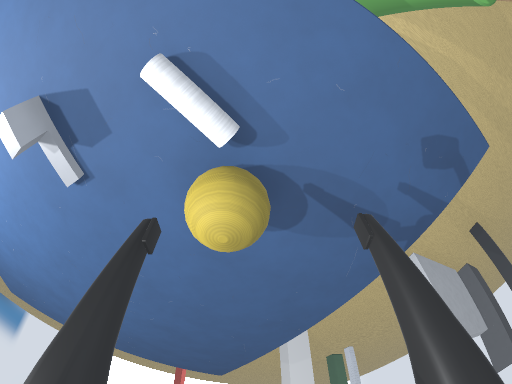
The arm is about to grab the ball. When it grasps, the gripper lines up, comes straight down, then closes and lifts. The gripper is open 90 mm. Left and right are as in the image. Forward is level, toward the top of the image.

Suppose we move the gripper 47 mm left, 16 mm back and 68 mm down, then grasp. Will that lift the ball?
No
